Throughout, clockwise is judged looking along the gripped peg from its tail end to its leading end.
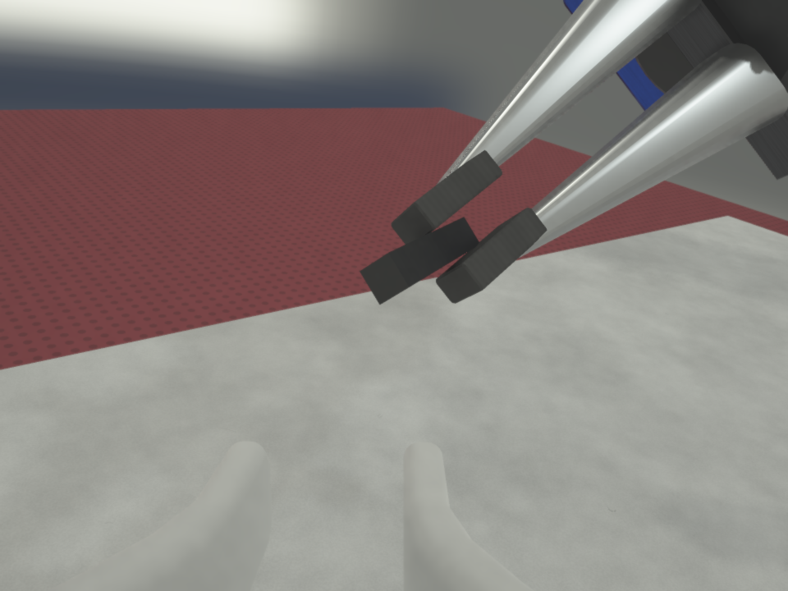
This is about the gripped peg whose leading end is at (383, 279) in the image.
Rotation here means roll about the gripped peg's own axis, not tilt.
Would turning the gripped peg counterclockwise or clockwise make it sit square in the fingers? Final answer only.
Clockwise
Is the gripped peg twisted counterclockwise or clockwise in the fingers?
Counterclockwise
